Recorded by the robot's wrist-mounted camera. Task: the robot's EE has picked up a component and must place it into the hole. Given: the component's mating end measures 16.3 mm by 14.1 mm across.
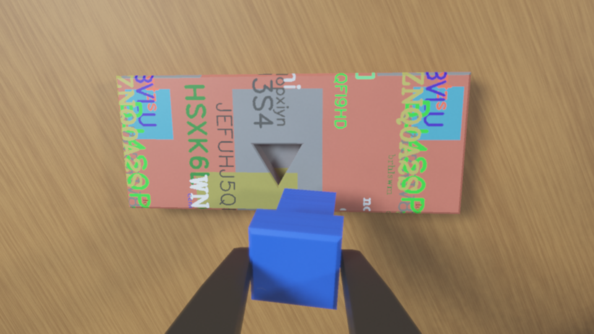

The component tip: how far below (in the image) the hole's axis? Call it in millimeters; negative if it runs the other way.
12

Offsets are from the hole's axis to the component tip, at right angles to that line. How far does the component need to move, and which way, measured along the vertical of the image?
12 mm toward the top

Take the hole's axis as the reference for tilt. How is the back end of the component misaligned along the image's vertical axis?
Tilted down

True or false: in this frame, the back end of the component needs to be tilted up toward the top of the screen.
True

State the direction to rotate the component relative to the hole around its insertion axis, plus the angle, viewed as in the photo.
counterclockwise, 3°

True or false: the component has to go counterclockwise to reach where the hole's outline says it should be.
True.
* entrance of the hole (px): [277, 158]
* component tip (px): [309, 203]
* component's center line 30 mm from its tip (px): [295, 262]
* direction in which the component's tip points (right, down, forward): [0.15, -0.41, 0.90]
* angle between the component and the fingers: 8°

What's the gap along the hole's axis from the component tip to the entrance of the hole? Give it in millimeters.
Unclear when looking along the axis: probably 2 to 17 mm. A look from the side would help.
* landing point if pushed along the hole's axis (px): [311, 191]
